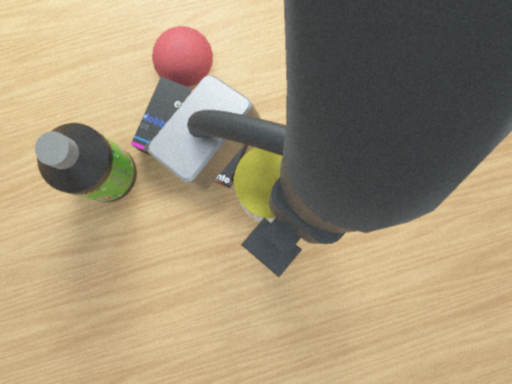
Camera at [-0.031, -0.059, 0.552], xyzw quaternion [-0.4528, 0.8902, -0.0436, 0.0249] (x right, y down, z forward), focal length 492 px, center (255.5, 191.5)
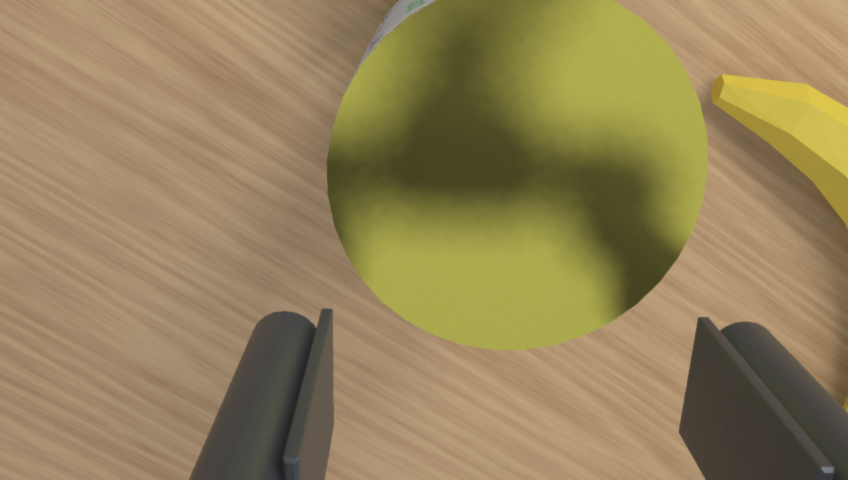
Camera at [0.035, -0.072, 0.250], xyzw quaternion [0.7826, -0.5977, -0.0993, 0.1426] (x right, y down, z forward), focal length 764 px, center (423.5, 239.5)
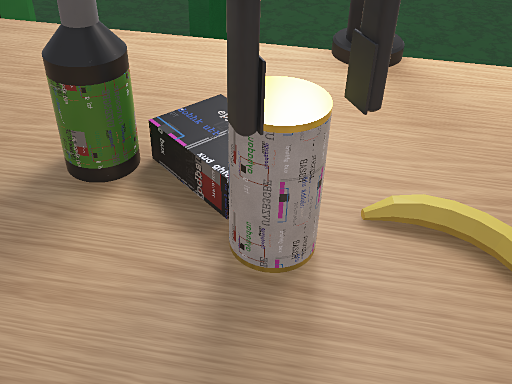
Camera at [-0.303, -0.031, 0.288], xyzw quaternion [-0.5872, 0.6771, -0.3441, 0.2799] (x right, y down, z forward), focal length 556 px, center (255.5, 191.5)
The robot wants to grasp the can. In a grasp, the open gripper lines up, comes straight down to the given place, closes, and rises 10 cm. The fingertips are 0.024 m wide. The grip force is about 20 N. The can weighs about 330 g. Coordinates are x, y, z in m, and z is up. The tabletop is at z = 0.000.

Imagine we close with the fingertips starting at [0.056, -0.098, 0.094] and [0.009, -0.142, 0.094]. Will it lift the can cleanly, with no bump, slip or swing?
No

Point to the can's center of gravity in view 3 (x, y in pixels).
[275, 177]
